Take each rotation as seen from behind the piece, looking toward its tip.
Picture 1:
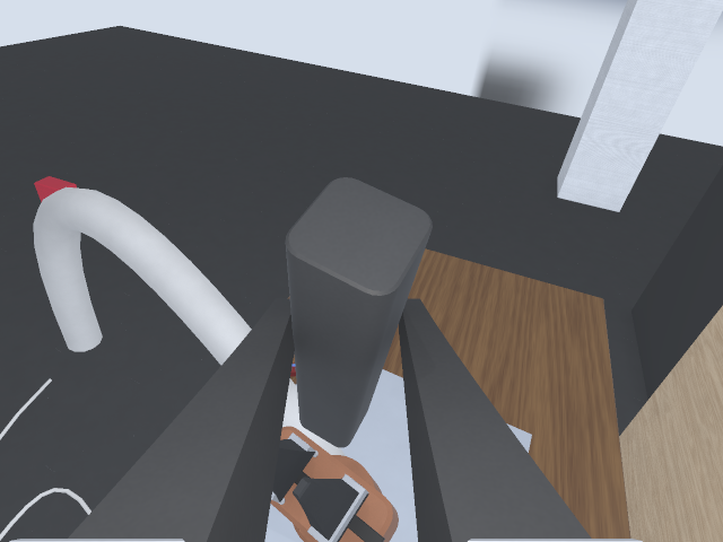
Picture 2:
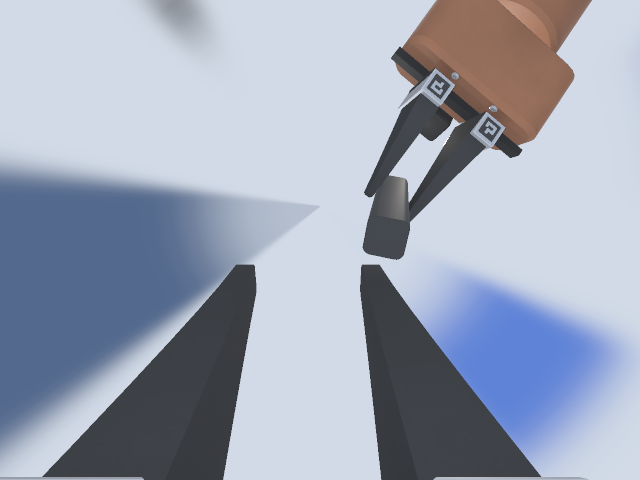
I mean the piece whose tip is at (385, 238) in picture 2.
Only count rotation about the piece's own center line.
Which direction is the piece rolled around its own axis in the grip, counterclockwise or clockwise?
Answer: Clockwise
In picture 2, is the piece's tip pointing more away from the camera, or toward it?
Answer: Toward
